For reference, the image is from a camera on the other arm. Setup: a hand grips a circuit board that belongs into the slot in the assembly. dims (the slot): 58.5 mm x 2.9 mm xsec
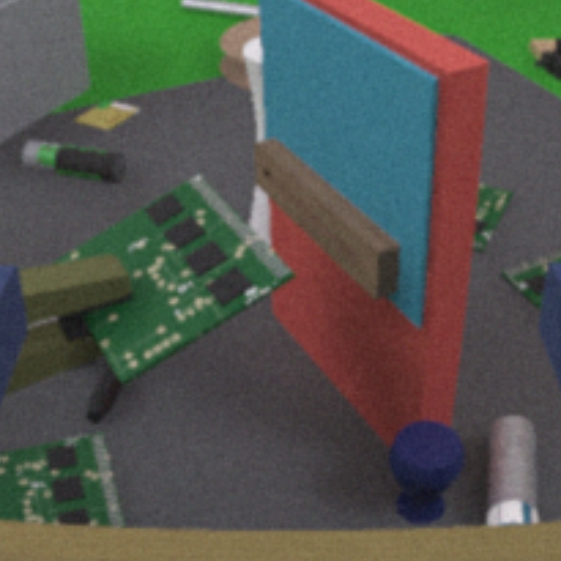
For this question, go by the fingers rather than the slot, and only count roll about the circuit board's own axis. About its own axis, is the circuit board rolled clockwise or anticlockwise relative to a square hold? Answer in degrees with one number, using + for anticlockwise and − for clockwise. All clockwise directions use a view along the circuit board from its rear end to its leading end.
0
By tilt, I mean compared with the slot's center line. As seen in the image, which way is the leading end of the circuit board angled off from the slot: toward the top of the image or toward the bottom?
top
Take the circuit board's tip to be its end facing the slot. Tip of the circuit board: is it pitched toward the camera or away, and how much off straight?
Toward, 10°
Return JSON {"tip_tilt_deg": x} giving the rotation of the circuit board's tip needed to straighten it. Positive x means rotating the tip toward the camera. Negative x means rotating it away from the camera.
{"tip_tilt_deg": -10}
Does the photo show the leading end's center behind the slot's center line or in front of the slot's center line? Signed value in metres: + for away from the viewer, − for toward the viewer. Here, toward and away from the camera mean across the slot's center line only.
-0.0126
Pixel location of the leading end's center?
(243, 221)
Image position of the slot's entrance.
(310, 215)
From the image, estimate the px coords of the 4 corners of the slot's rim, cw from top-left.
(264, 168), (364, 261), (363, 269), (264, 176)
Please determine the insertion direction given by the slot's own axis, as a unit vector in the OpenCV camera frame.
[0.90, -0.26, 0.35]
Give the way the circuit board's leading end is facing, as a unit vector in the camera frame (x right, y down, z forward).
[0.84, -0.51, 0.18]
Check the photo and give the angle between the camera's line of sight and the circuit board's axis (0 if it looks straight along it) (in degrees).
80°
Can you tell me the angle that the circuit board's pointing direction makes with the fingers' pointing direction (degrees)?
18°
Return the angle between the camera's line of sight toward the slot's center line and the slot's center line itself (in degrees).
66°
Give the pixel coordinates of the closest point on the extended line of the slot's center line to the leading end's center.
(232, 239)
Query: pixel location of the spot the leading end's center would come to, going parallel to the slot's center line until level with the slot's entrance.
(323, 196)
